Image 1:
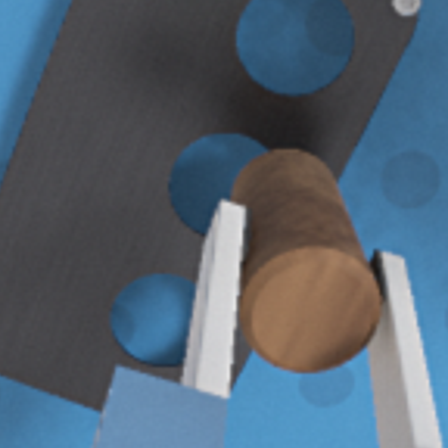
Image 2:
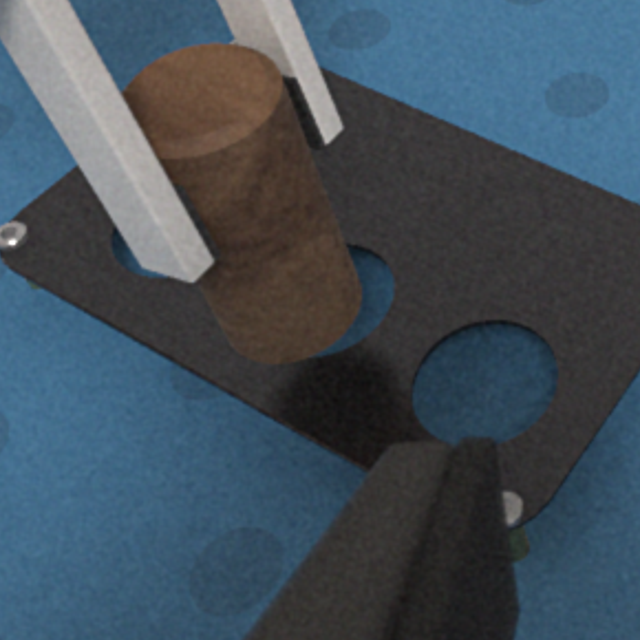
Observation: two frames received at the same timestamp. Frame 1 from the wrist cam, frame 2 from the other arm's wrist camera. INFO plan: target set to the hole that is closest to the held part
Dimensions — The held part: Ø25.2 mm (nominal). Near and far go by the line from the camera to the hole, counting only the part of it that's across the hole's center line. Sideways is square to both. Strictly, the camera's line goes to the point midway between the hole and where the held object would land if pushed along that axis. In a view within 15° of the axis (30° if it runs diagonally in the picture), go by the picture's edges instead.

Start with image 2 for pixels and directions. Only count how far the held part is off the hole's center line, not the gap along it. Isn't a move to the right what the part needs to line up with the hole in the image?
Yes
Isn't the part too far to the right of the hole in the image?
No
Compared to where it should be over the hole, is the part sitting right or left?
left
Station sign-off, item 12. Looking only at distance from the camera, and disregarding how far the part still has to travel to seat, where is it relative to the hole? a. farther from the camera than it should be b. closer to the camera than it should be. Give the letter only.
b
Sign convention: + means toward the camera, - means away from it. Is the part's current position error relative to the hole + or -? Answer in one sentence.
The error is +.
